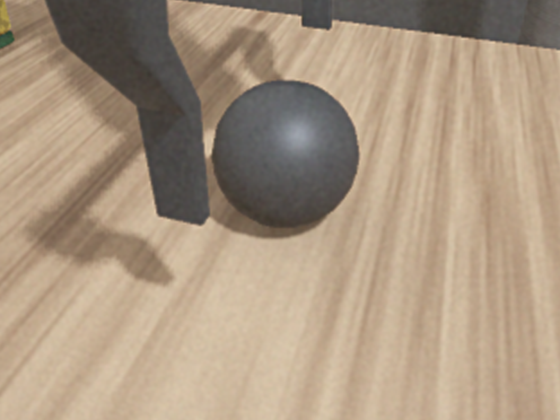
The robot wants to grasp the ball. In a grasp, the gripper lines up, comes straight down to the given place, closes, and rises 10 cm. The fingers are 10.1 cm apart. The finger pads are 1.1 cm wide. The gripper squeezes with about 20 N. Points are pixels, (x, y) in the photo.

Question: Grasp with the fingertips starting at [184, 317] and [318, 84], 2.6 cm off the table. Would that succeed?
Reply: Yes.
